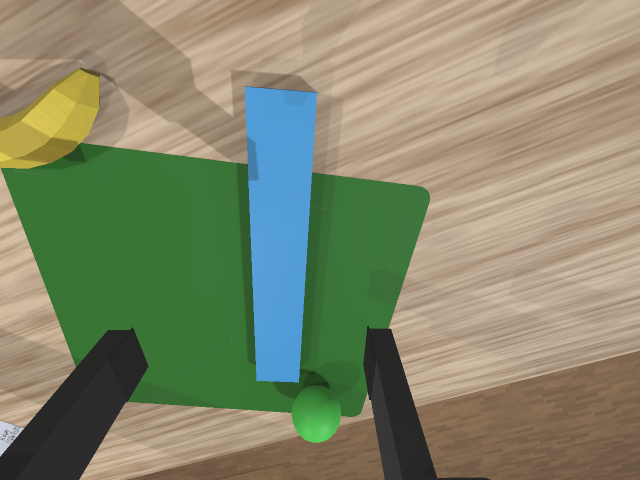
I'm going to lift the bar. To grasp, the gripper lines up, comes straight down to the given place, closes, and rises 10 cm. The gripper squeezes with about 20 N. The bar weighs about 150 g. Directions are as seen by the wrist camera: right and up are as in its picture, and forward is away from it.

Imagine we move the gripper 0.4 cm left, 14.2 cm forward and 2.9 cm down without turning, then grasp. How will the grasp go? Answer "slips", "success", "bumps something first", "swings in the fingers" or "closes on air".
success
